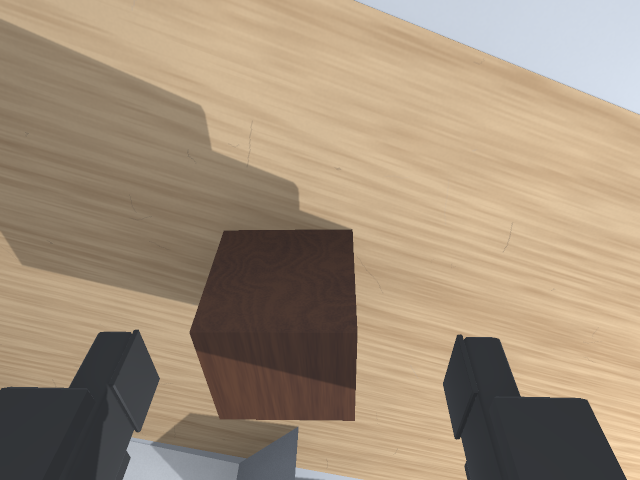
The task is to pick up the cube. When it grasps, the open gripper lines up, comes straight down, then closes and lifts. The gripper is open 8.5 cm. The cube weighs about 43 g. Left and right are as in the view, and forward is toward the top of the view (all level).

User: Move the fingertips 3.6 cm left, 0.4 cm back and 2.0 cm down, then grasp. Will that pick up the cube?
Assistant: No

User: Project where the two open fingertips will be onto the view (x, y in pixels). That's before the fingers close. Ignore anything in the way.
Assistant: [67, 308] and [323, 311]

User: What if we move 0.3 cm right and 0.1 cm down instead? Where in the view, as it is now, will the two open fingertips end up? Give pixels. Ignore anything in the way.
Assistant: [161, 351] and [457, 356]

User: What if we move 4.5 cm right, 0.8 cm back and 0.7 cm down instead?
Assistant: [309, 356] and [590, 360]
